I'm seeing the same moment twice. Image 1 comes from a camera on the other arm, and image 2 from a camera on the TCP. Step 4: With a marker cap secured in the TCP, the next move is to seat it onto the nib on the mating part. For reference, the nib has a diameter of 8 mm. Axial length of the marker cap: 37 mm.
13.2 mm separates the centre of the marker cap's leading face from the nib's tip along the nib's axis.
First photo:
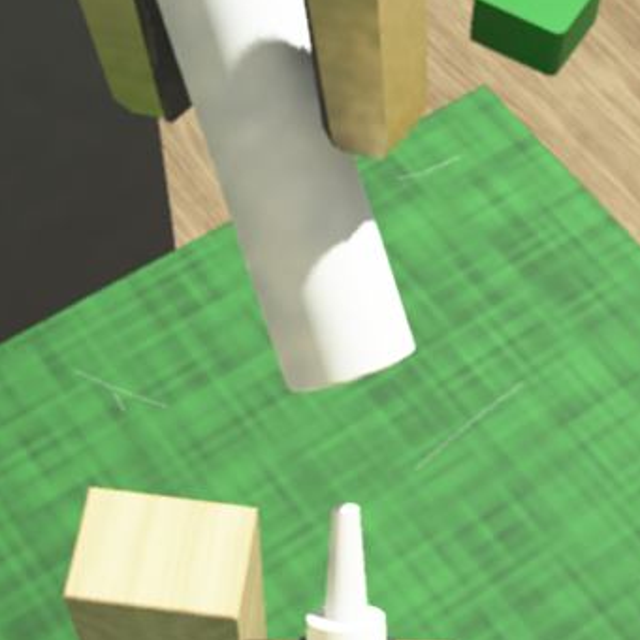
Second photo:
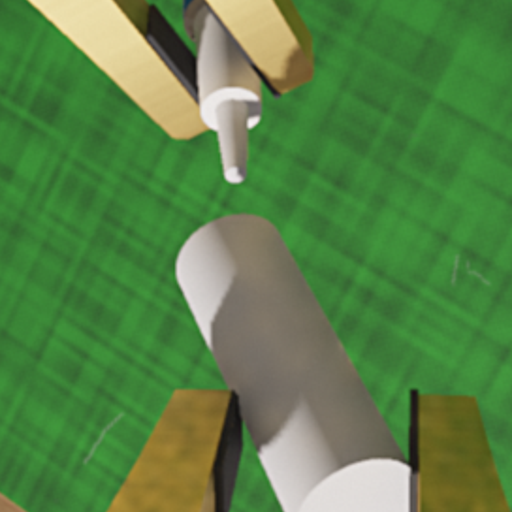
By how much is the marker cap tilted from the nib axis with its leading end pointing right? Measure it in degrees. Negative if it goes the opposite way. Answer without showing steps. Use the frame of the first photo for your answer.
18
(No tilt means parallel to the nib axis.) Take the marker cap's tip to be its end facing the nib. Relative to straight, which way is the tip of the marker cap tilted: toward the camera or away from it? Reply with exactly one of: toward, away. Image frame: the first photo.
toward
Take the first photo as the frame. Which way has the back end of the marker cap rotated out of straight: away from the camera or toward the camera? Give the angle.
Away from the camera, 2°
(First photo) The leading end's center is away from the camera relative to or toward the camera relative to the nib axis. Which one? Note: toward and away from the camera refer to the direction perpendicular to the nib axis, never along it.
toward
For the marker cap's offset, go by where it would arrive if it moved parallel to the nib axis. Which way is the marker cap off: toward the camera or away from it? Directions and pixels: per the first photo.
Toward the camera, 1.6 mm.
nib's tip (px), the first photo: [345, 508]
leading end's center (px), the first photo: [351, 370]
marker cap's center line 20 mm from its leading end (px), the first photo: [280, 152]
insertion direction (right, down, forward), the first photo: [0.00, 0.97, 0.23]
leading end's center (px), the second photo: [229, 257]
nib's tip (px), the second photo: [236, 174]
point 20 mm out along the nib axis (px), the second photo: [245, 312]
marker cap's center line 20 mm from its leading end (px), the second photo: [293, 382]
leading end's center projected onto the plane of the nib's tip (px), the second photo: [223, 169]
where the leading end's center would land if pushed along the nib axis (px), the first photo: [352, 512]
